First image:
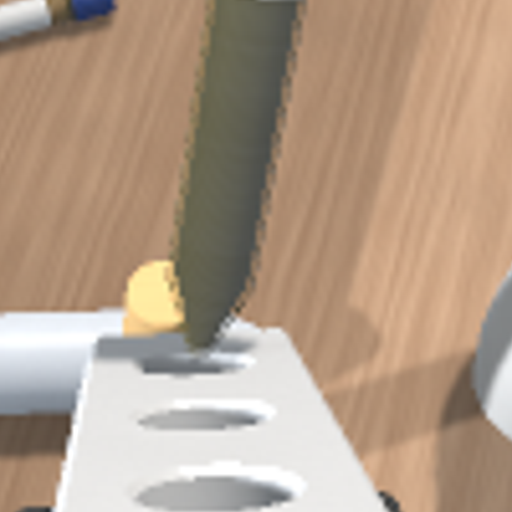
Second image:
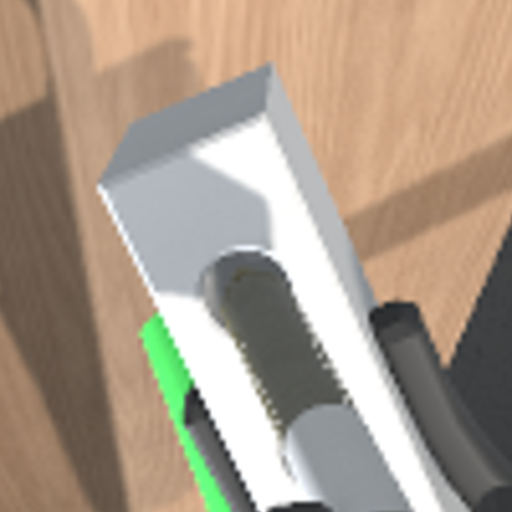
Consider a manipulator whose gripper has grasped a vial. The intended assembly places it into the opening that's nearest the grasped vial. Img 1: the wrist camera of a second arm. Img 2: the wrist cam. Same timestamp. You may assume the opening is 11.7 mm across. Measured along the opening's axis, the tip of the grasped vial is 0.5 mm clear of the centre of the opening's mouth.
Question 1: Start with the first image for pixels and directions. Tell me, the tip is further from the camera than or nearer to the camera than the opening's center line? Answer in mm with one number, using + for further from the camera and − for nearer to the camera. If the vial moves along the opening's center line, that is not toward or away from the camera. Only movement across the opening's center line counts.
3
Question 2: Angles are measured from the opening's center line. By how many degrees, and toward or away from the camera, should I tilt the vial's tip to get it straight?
16 degrees, toward the camera.
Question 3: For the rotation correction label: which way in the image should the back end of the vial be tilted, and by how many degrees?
Left, 11°
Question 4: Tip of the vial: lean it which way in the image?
Right
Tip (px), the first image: (198,353)
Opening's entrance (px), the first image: (193,363)
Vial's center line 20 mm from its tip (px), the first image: (227,176)
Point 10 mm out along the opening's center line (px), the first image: (189,268)
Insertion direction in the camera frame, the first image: [0.05, 0.98, 0.21]
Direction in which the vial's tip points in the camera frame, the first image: [-0.13, 0.87, 0.47]
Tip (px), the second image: (242,274)
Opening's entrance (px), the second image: (247,294)
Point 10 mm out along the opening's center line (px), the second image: (243,319)
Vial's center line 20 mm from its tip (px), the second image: (281,352)
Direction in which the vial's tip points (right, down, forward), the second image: [-0.29, -0.53, 0.79]
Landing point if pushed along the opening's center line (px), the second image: (242,273)
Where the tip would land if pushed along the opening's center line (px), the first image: (198,357)
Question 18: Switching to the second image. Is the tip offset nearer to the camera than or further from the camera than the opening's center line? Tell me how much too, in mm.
Nearer, 3 mm
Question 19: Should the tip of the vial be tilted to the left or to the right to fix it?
The tip should be tilted to the right.
